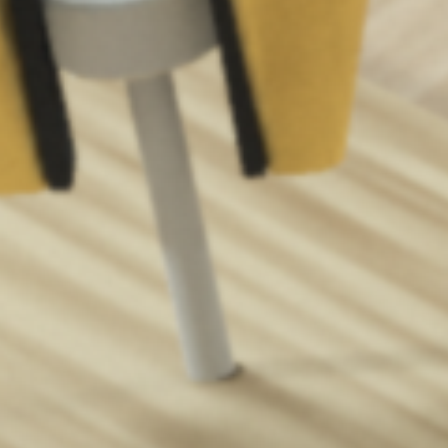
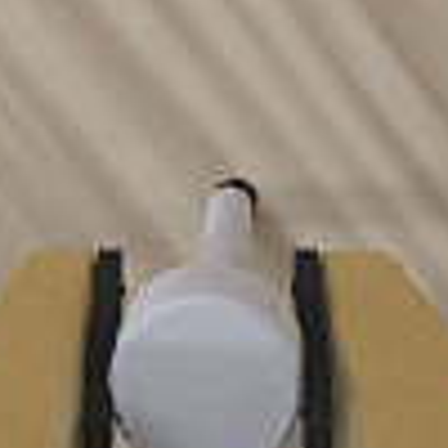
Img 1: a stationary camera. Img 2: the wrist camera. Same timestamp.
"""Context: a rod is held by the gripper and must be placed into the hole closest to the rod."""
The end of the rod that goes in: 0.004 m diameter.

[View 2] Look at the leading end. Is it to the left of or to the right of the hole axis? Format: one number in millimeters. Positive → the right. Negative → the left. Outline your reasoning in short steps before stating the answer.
Leading end at (230, 207), hole at (236, 200)
Gap along the axis ≈ 0.3 mm
Pushed straight in, it lands at (230, 206)
Its miss has a component of 5.7 px to the left
Scale that way ≈ 10.7 px/mm
Offset = 5.7 / 10.7 = 0.5 mm
=> -0.5
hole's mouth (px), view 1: (218, 371)
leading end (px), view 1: (211, 371)
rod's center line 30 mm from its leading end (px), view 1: (139, 36)
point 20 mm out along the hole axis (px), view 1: (187, 148)
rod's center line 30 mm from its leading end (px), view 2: (209, 355)
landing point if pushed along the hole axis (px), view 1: (212, 374)
